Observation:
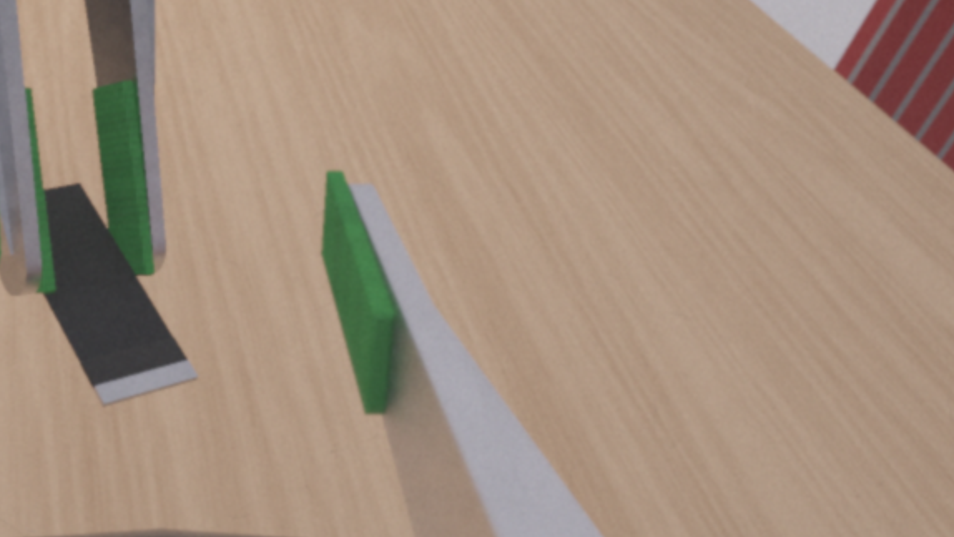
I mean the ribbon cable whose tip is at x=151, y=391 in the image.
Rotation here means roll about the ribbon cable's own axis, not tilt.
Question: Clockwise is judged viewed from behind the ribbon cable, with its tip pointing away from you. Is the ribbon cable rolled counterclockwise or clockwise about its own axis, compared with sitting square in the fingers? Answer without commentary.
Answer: clockwise
